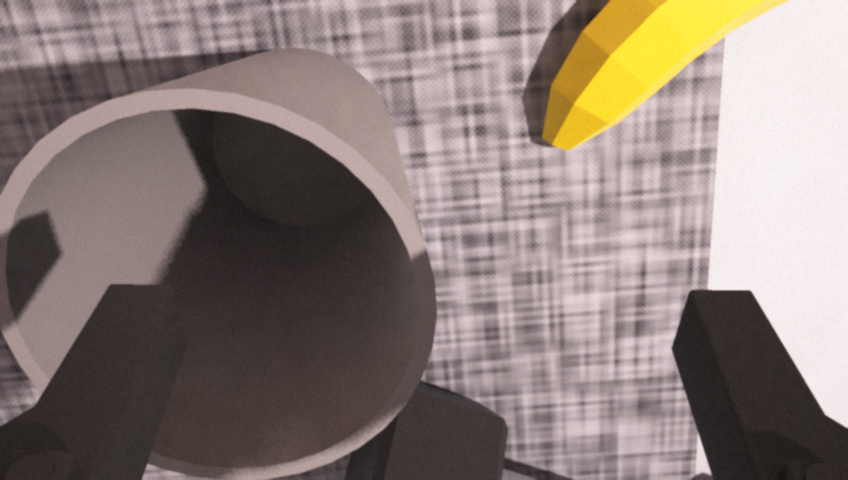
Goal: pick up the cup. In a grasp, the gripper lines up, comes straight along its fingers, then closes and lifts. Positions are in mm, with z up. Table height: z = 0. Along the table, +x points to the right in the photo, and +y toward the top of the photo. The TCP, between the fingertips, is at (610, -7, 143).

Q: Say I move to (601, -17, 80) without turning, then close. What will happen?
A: It's held firmly, and lifts cleanly.

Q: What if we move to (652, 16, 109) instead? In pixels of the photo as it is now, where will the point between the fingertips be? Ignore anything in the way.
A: (682, 94)

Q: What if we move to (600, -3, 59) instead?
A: (387, 121)

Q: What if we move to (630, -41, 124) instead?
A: (539, 428)

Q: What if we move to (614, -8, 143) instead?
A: (458, 322)

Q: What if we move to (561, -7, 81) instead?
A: (200, 166)

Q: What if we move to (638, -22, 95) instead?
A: (568, 262)

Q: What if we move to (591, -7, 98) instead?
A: (330, 197)

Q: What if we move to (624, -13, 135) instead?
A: (522, 326)
